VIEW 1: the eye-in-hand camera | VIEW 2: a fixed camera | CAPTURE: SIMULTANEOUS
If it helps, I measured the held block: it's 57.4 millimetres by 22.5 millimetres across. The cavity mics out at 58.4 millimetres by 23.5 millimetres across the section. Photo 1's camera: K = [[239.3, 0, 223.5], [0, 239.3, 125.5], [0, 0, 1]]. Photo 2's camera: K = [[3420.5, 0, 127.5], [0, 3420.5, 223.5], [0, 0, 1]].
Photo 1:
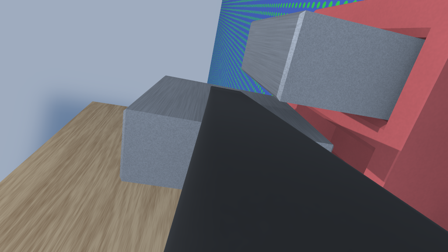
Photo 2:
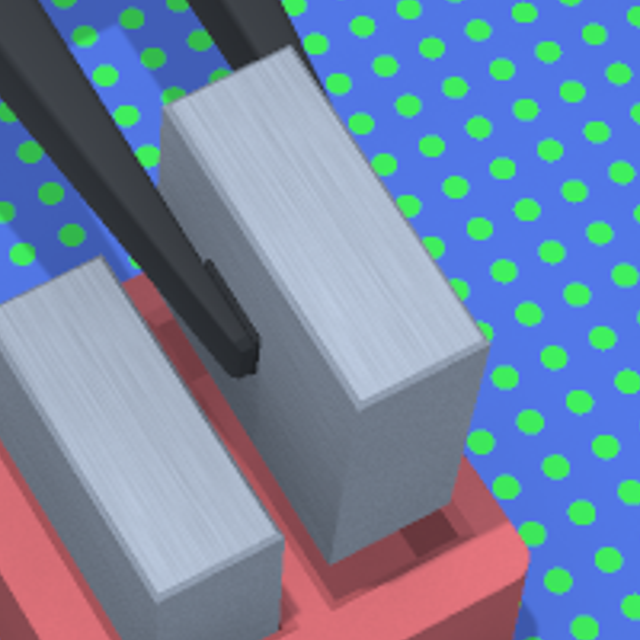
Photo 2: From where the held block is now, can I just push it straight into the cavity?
Not yet. Tilt the held block's tail end 3 deg away from the viewer, pivoting on its leading end. Shift the held block 1.6 mm to the right. Then guide it straight in.
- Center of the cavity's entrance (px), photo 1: (312, 144)
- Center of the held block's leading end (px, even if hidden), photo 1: (293, 139)
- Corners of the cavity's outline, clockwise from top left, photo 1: (295, 100), (368, 151), (340, 212), (282, 140)
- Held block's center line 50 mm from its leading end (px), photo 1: (174, 119)
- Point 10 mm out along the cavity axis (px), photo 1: (291, 140)
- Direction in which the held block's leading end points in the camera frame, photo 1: [0.98, 0.17, 0.11]
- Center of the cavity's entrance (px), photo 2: (305, 423)
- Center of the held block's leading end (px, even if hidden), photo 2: (298, 393)
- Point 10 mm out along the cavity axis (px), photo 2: (307, 395)
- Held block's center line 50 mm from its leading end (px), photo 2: (319, 253)
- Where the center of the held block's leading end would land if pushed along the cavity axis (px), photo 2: (296, 420)
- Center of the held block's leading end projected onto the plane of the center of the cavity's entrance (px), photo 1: (314, 143)
